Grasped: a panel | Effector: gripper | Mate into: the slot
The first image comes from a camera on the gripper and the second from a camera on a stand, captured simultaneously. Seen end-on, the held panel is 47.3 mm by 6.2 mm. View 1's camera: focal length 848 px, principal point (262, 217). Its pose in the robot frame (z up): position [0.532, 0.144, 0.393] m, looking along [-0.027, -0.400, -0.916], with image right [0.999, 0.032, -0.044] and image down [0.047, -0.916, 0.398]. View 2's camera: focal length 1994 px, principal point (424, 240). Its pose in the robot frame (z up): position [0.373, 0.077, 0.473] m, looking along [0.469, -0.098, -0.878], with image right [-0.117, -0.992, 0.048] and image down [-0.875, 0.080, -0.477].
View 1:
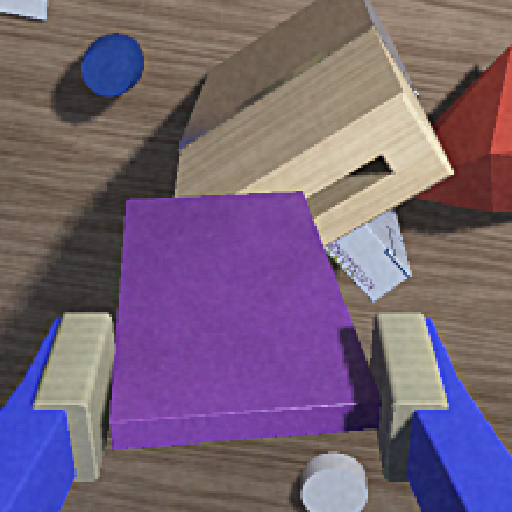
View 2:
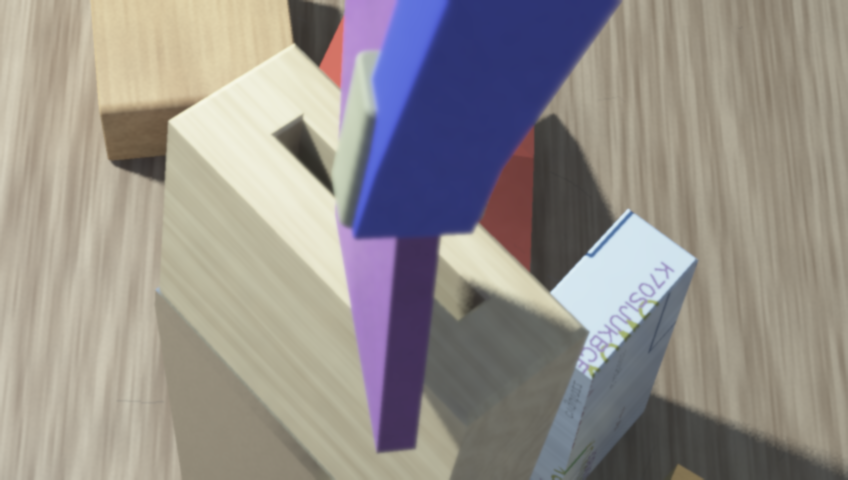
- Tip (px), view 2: (373, 327)
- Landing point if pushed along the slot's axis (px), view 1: (216, 190)
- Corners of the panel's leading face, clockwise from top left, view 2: (334, 215), (370, 212), (415, 450), (376, 454)
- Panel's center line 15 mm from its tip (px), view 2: (378, 272)
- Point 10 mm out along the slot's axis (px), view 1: (316, 225)

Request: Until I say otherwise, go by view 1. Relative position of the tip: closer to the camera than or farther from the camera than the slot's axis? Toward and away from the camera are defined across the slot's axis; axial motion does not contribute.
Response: Closer

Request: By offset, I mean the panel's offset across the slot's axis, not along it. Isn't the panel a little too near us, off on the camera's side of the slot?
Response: Yes
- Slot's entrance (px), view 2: (379, 215)
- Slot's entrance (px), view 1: (313, 208)
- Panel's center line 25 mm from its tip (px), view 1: (222, 248)
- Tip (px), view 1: (215, 205)

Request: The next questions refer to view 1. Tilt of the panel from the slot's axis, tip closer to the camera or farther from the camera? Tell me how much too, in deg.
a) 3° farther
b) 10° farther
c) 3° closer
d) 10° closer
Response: a

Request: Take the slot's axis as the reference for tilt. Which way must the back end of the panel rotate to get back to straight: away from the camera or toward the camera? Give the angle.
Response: Away from the camera, 3°
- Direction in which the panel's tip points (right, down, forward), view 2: [-0.07, 0.61, 0.79]
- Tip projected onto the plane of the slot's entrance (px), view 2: (367, 353)
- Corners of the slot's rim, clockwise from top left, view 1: (237, 241), (380, 156), (392, 174), (250, 257)
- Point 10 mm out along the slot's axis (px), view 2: (386, 182)

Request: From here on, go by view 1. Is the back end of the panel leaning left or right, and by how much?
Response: Right, 5°

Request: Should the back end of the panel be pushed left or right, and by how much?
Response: Left, 5°
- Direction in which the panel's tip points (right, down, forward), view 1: [-0.11, -0.43, 0.89]

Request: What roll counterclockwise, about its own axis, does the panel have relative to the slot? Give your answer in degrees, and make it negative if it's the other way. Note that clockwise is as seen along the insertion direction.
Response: -34

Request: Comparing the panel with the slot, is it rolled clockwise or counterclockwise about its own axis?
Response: Clockwise

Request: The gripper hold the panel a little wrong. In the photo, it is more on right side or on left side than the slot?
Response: Left side

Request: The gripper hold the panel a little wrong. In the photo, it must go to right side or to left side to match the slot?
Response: Right side
